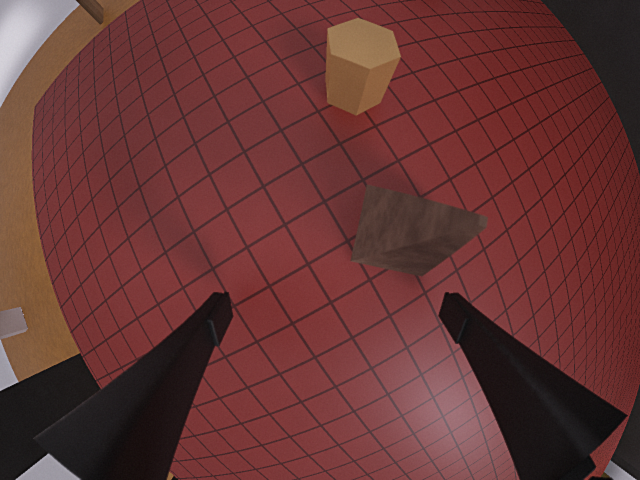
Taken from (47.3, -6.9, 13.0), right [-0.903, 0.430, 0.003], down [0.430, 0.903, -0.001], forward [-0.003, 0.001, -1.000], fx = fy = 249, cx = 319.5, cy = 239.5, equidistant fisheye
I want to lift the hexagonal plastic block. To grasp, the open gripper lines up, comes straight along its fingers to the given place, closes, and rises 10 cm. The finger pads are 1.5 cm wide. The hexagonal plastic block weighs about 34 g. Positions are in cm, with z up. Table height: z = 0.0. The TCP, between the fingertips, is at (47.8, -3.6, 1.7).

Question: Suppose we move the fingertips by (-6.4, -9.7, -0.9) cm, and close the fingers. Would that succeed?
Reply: Yes
